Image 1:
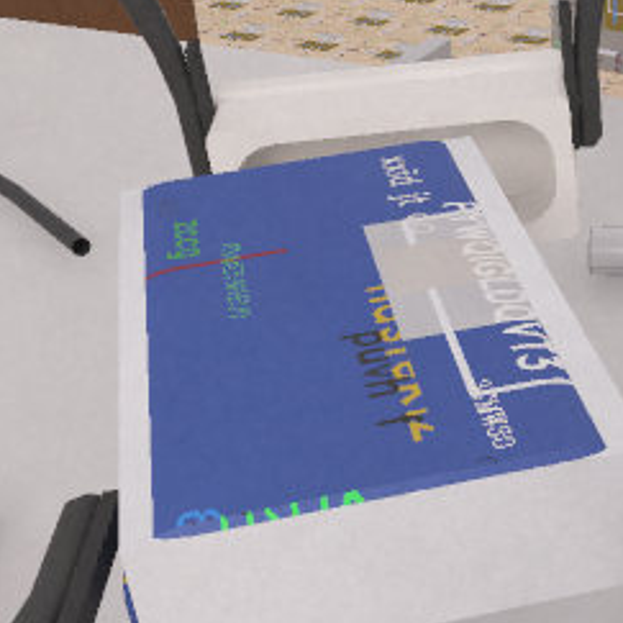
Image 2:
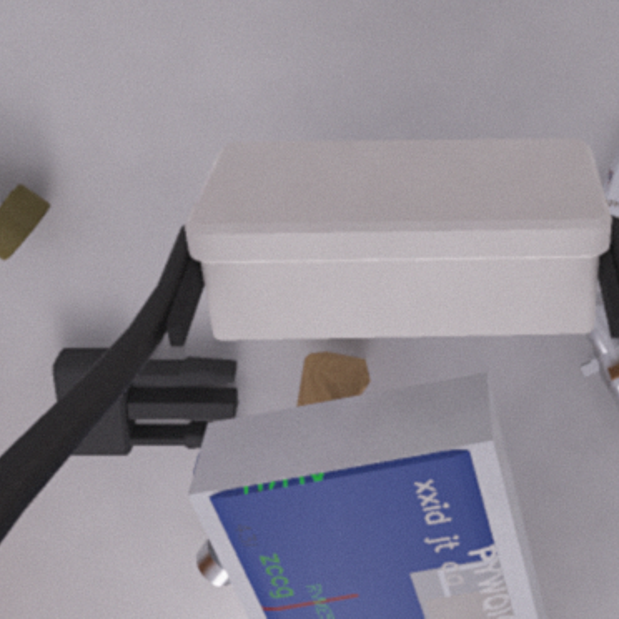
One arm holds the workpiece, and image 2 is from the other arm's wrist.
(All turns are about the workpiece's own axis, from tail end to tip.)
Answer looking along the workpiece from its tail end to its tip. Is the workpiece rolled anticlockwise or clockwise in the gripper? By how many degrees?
anticlockwise, 5°
